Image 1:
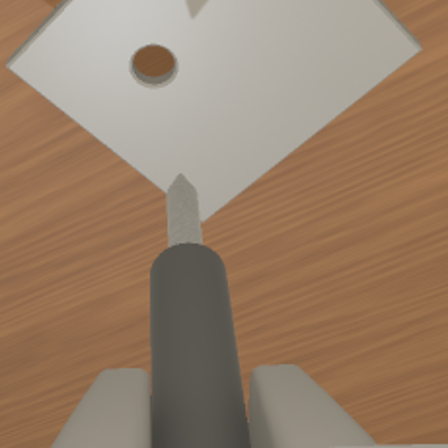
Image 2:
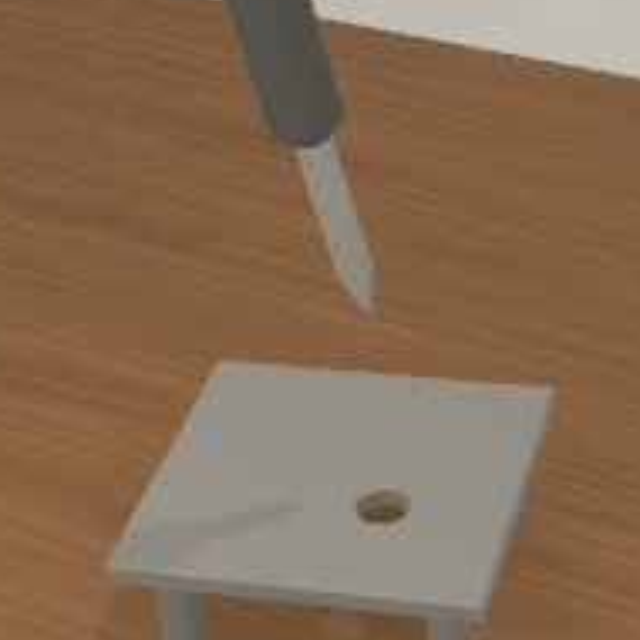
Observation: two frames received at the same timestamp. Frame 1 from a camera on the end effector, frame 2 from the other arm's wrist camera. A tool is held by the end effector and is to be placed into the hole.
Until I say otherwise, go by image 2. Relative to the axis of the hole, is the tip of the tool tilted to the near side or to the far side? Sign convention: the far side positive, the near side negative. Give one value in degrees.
3

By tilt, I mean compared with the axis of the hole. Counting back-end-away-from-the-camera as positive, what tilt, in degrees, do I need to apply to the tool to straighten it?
3 degrees

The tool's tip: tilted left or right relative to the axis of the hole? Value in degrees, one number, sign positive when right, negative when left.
10

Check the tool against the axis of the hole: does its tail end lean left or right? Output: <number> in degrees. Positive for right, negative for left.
-10

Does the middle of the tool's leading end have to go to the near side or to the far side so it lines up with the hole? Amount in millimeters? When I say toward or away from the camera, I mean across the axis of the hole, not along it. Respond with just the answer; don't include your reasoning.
4.6 mm to the near side
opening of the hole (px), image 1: (153, 66)
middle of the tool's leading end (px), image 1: (180, 175)
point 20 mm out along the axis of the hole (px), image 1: (150, 145)
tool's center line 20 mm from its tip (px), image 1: (186, 254)
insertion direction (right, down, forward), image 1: [0.01, -0.69, 0.73]
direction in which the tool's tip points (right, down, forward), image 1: [-0.02, -0.56, 0.83]
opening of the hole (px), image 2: (382, 504)
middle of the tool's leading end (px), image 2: (368, 313)
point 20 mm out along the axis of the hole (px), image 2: (366, 358)
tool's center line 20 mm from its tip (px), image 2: (318, 158)
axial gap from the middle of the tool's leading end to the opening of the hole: 22.7 mm
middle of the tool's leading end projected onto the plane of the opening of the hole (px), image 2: (387, 479)
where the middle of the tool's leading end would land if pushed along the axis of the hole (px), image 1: (180, 83)
